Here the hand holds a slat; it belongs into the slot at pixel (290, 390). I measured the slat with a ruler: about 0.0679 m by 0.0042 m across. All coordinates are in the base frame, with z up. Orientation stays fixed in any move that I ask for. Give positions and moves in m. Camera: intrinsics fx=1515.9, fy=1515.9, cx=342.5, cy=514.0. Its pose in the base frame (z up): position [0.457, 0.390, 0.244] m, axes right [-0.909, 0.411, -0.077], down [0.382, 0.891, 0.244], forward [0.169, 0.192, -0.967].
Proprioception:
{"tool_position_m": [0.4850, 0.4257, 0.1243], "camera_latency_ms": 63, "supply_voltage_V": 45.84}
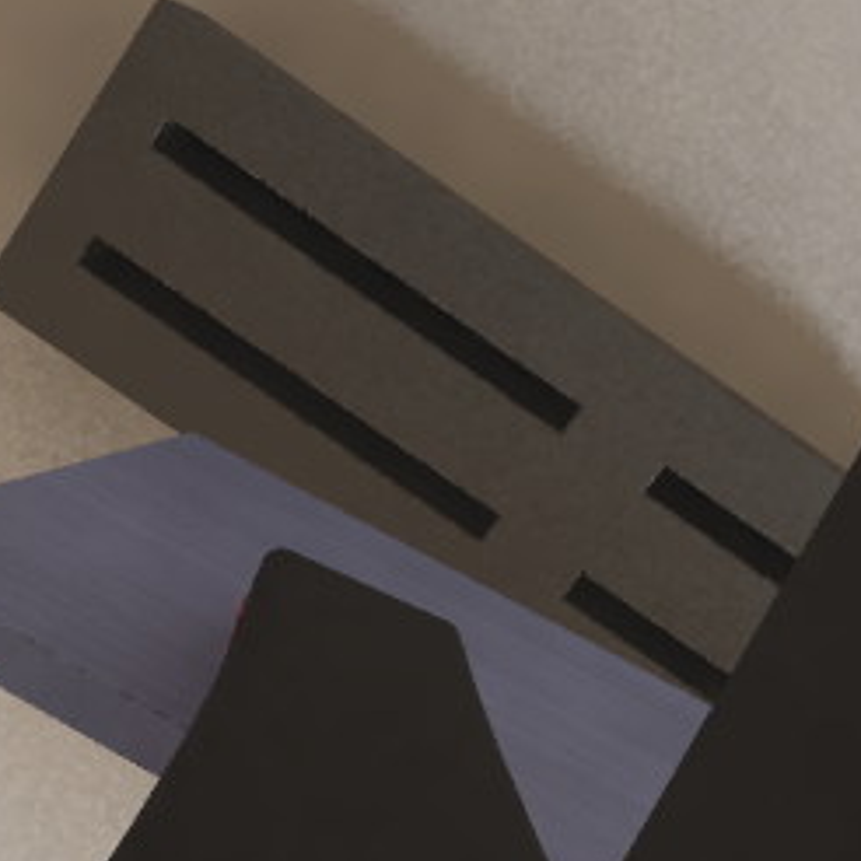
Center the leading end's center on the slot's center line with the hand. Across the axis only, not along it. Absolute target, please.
[0.4983, 0.4028, 0.1243]
